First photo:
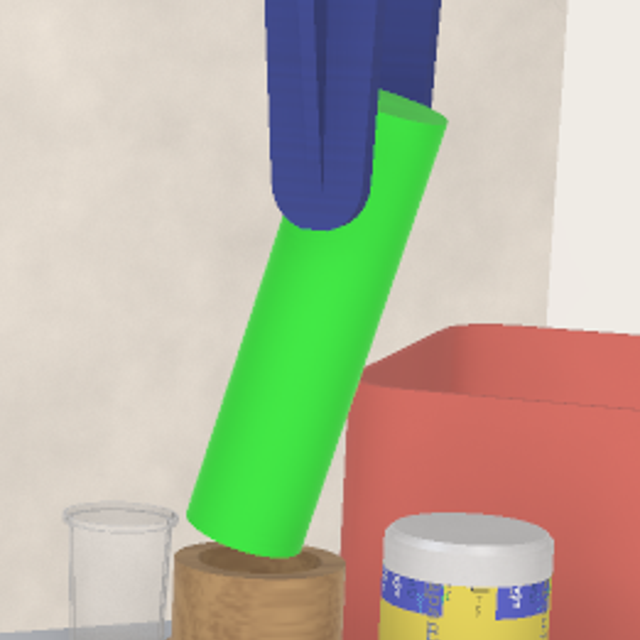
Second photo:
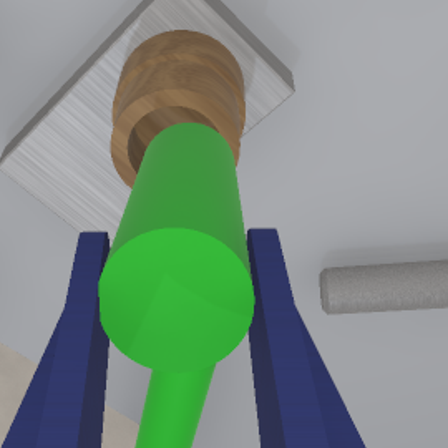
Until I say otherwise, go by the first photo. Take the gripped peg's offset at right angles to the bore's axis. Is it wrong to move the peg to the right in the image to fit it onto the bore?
No
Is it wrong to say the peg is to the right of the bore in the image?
Yes
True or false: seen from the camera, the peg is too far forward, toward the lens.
True
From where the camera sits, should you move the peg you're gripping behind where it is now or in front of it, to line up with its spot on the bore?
Behind
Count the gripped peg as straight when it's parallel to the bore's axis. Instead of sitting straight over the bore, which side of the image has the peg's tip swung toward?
Left
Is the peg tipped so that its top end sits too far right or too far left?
right
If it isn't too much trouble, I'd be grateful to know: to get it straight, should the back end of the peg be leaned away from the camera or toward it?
Away
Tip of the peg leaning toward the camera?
No
